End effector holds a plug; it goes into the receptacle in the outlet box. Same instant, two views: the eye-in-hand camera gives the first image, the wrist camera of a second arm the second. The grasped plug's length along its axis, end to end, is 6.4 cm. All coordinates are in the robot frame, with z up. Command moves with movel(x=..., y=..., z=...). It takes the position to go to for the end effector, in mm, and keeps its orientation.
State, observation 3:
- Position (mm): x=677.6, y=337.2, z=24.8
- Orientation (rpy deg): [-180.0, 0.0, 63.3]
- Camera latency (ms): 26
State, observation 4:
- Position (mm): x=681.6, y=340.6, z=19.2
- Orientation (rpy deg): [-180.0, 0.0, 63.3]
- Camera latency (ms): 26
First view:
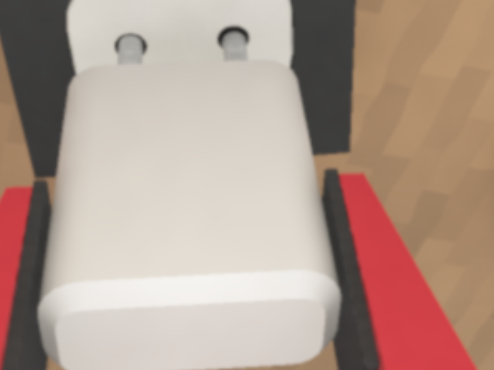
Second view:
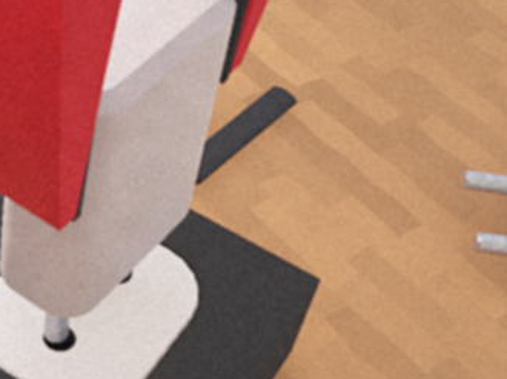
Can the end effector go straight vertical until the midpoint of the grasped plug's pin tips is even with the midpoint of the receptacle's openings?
movel(x=681.6, y=340.6, z=19.0)

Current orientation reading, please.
[-180.0, 0.0, 63.3]
